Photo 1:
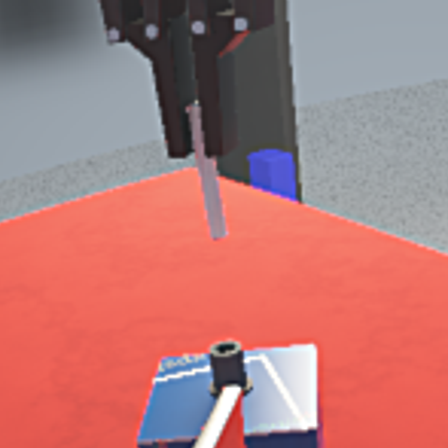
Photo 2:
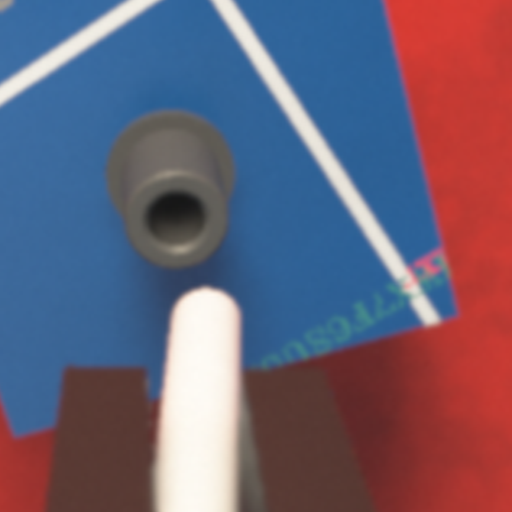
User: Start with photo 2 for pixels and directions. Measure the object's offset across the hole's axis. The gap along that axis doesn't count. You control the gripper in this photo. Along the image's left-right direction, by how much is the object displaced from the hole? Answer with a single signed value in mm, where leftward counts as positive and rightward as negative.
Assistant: -1.7 mm
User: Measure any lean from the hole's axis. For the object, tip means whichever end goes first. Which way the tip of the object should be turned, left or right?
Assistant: It should be turned to the left.
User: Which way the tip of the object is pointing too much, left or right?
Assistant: It points too much to the right.
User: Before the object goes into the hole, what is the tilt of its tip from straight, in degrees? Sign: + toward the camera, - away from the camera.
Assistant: -5.1°
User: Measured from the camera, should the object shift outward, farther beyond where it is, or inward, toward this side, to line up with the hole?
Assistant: Outward
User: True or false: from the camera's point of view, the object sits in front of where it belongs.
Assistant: True
